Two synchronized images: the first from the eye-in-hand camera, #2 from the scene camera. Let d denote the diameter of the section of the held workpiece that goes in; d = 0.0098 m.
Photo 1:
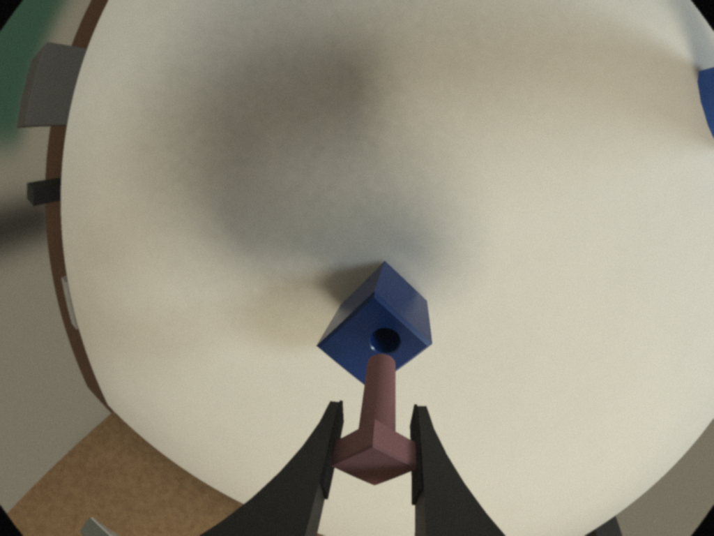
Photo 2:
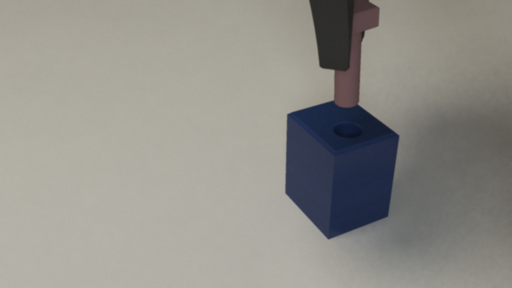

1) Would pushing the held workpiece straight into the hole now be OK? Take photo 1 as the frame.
No. Swing the held workpiece's rear end 5° left, pivoting on its tip. Move the held workpiece 1.5 mm towards the camera. Then slide it straight in.
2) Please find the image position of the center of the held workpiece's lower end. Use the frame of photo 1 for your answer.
[381, 365]
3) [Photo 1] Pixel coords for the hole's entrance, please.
[384, 341]
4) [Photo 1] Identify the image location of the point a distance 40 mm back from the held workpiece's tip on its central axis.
[373, 467]
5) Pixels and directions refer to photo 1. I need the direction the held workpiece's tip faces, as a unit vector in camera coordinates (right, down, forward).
[0.11, -0.32, 0.94]
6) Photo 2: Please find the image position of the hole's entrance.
[347, 129]
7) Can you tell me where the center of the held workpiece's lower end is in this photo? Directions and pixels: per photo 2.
[346, 100]
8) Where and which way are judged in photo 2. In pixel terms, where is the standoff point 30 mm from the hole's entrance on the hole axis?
[353, 62]
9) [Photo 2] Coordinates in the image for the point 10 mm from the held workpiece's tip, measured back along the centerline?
[347, 78]
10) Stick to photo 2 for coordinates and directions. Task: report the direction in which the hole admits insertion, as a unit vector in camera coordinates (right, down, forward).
[0.01, 0.83, 0.55]
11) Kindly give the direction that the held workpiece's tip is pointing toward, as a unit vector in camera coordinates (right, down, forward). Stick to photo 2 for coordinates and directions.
[0.06, 0.80, 0.60]
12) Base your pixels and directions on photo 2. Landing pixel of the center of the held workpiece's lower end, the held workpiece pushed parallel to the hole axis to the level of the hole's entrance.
[344, 129]
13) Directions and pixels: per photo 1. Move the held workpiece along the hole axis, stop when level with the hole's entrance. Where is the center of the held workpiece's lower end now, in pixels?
[385, 344]
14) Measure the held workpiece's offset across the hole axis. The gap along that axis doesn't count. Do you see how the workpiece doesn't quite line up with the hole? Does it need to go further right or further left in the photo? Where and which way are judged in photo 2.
It needs to go further right.
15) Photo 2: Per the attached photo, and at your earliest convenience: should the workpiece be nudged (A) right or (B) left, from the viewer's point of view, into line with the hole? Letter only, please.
A
